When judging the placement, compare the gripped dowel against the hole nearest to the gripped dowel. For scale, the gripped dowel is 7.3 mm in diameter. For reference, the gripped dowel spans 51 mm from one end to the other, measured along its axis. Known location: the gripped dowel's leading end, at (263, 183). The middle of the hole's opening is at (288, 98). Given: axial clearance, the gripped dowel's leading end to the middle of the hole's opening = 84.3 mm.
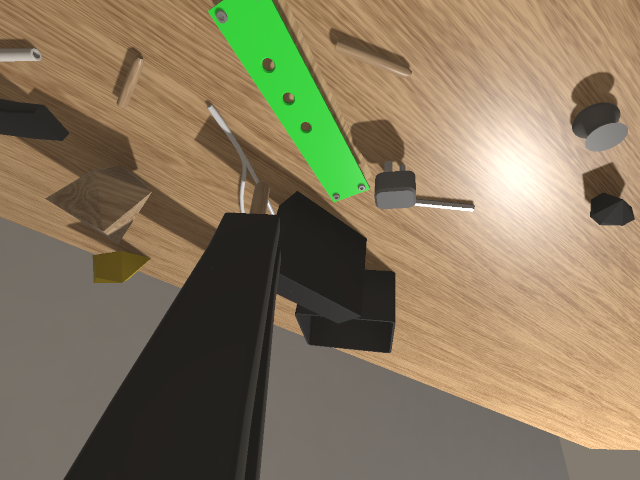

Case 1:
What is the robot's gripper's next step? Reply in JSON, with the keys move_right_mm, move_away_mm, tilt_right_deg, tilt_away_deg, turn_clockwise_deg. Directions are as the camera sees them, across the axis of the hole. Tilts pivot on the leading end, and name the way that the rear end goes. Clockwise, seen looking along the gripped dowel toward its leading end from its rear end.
{"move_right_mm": 4.1, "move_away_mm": -3.2, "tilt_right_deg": -2, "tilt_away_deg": 8, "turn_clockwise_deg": 0}
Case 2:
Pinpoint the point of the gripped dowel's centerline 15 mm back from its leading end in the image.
(260, 201)
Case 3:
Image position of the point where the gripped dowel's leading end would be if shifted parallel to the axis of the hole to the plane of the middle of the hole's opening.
(281, 101)
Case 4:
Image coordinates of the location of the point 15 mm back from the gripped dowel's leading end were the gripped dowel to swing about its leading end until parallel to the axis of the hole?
(258, 204)
